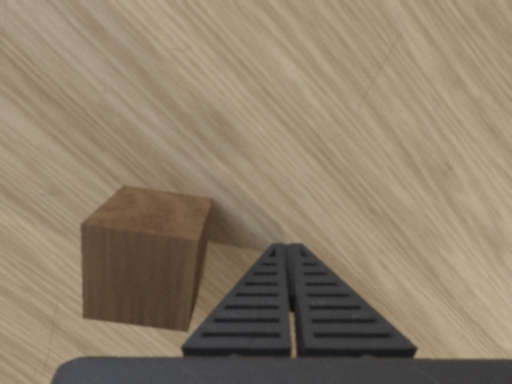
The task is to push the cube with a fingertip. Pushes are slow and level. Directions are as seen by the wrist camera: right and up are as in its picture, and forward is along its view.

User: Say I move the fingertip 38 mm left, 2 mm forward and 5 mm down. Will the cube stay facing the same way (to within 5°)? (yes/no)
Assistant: no
